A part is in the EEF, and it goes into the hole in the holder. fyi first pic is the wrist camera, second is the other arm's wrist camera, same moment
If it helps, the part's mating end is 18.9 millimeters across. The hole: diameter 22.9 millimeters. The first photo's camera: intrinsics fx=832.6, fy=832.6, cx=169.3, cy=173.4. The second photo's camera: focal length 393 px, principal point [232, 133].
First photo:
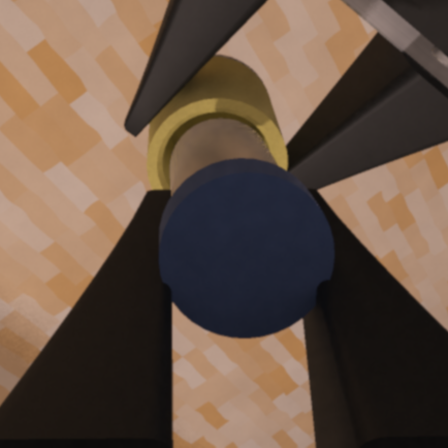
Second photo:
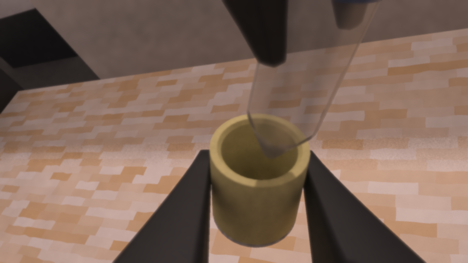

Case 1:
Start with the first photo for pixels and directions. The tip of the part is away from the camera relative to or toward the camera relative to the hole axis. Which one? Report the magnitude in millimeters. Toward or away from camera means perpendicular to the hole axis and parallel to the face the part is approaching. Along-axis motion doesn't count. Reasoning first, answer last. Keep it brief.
The first photo: leading end at [214, 148], hole at [217, 165]
The second photo: leading end at [270, 151], hole at [259, 147]
Let g be the gap along the axis, d the offset away from the first photo's camera, and s the offset to the right in the first photo
s ≈ 0.0 mm
In the first photo it looks -3.4 mm out along the axis: 0.41 g + 0.91 d = -3.4
In the second photo it looks -1.1 mm out along the axis: 0.69 g + 0.44 d - 0.58 s = -1.1
Solving: g = 1.1 mm, d = -4.2 mm
Answer: Toward, 4.2 mm
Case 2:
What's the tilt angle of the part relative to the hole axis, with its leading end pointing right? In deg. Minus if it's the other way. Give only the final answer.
-2
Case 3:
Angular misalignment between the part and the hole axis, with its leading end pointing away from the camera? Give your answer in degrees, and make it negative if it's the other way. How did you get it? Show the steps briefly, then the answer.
If it were straight, the part would be seen about 23° from end-on
It's seen about 13° from end-on
Its back end leans 23 - 13 = 10° toward the camera, so its leading end points away from the camera
Answer: 10
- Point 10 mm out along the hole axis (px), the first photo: [219, 185]
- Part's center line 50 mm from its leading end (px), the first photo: [236, 221]
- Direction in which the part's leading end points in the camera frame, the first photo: [-0.01, -0.24, 0.97]
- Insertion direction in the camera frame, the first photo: [0.00, -0.41, 0.91]
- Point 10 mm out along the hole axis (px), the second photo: [261, 122]
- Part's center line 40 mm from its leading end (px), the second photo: [308, 43]
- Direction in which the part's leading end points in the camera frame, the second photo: [-0.11, 0.59, 0.80]
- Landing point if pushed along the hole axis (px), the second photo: [270, 154]
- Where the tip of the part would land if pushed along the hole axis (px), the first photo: [214, 147]
